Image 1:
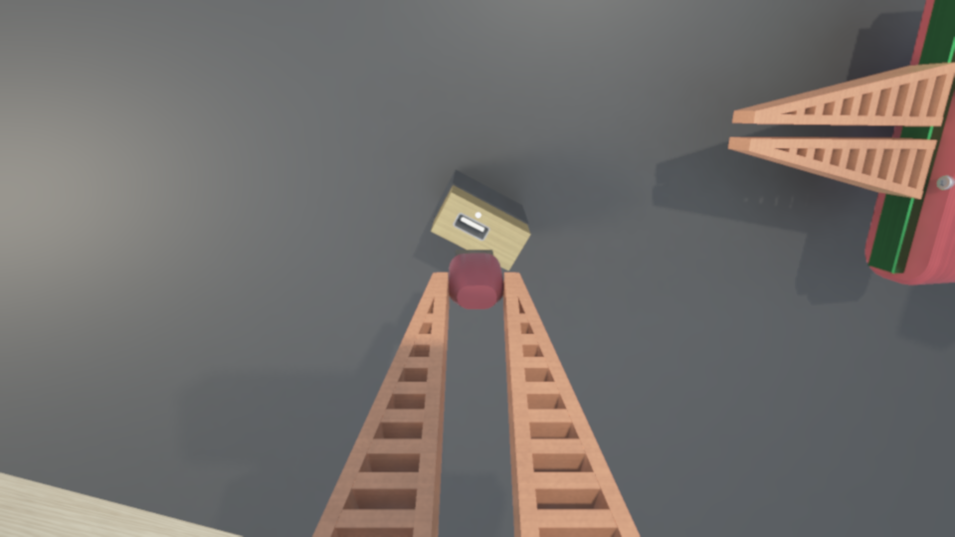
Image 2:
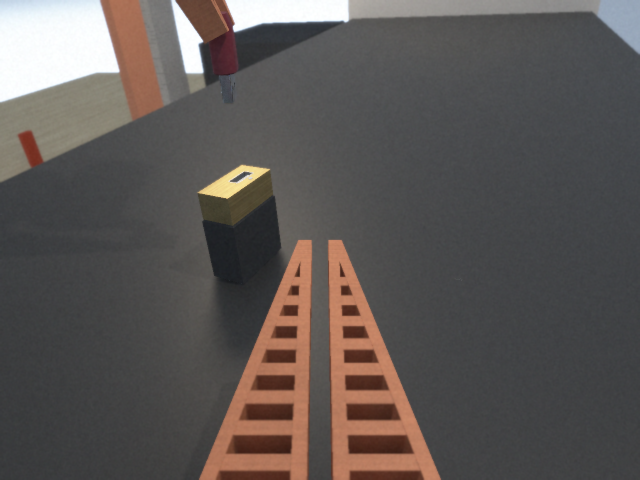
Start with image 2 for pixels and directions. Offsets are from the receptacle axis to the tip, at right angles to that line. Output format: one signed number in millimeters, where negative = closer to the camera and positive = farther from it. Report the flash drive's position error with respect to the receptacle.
-1.3
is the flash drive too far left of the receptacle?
no
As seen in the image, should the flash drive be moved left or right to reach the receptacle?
Left
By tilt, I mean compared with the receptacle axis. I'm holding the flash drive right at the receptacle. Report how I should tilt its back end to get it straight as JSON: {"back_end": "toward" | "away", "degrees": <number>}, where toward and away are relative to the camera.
{"back_end": "away", "degrees": 2}
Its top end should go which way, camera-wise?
Away from the camera.
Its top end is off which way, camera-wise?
Toward the camera.
